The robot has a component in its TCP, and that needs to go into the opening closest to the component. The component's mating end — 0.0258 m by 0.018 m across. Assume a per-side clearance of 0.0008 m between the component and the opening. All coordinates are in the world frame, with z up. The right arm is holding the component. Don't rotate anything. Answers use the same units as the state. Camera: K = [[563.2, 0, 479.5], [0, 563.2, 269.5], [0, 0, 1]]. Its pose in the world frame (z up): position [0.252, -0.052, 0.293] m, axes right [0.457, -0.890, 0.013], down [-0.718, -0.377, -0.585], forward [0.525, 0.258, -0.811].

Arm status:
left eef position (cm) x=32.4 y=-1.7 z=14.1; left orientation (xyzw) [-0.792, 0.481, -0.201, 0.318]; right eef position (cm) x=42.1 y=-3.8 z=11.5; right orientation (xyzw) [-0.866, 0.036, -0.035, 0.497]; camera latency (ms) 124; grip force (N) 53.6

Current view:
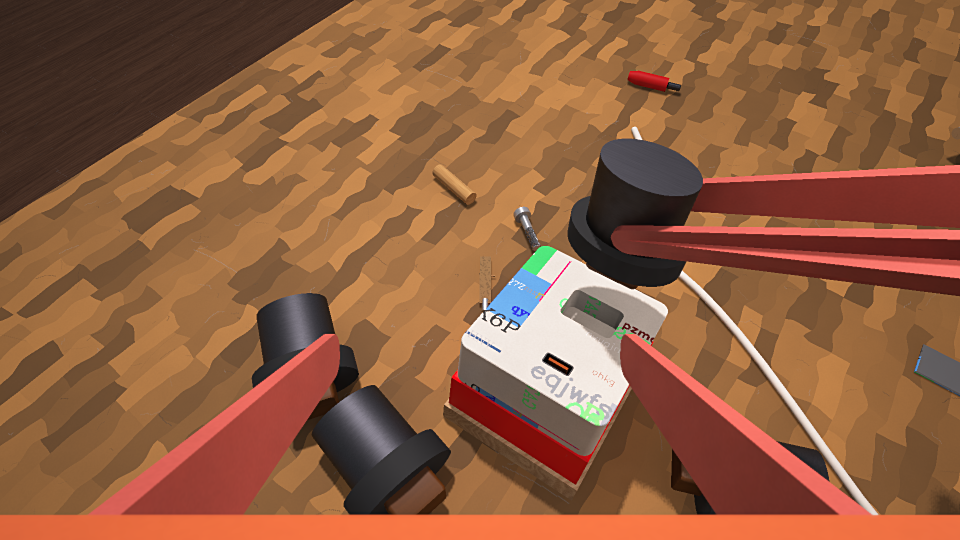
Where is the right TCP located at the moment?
x=42.1 y=-3.8 z=11.5

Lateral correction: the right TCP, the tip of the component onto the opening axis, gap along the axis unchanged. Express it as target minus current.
x=-1.2 y=0.2 z=0.2
